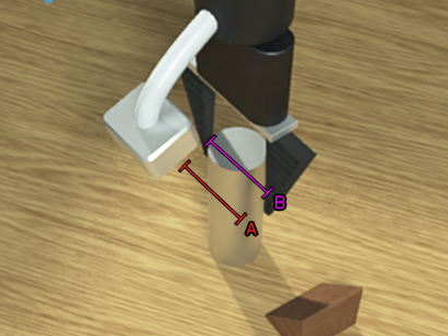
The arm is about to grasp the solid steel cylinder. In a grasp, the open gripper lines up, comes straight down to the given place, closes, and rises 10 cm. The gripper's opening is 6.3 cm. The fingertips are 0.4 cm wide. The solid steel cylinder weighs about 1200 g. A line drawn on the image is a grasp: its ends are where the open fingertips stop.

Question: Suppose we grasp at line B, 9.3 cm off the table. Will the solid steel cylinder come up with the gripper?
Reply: Yes
